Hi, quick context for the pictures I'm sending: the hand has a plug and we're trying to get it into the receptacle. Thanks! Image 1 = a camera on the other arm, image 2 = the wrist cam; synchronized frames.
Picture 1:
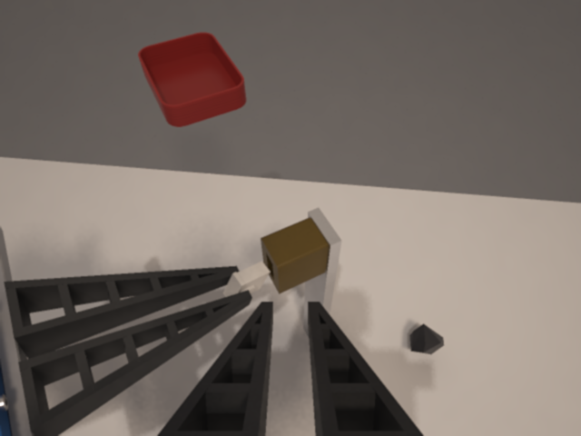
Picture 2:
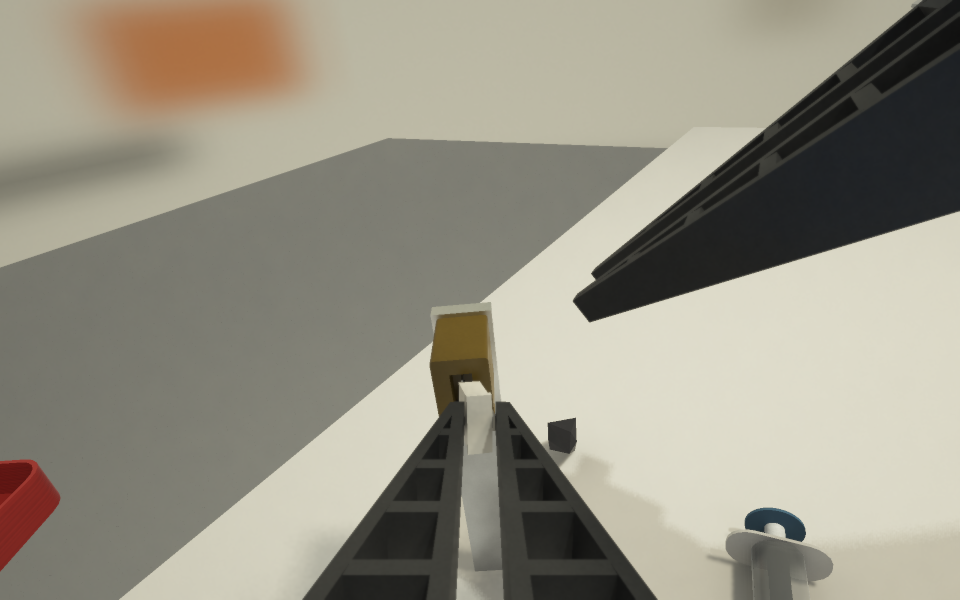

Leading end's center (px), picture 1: (261, 275)
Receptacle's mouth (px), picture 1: (270, 266)
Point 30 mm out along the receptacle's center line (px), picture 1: (212, 292)
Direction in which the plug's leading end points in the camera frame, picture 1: [0.71, -0.28, 0.65]
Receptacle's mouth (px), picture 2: (463, 394)
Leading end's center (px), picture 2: (469, 405)
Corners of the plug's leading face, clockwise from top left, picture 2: (458, 382), (479, 380), (480, 428), (459, 430)
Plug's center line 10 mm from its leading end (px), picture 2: (475, 415)
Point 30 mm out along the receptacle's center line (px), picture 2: (459, 464)
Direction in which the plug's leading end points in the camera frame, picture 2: [-0.18, -0.10, 0.98]
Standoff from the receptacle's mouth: 5.8 mm
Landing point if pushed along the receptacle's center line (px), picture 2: (469, 393)
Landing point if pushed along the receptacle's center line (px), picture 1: (272, 270)

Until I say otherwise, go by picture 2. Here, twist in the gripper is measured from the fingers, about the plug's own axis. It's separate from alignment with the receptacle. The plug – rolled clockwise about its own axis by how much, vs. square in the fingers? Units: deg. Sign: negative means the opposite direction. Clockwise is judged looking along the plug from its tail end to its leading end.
-1

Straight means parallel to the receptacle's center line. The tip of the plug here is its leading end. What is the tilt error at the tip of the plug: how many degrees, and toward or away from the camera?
23° away from the camera

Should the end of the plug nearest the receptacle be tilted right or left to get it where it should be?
right

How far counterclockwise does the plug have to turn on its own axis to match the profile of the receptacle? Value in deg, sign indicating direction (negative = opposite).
7
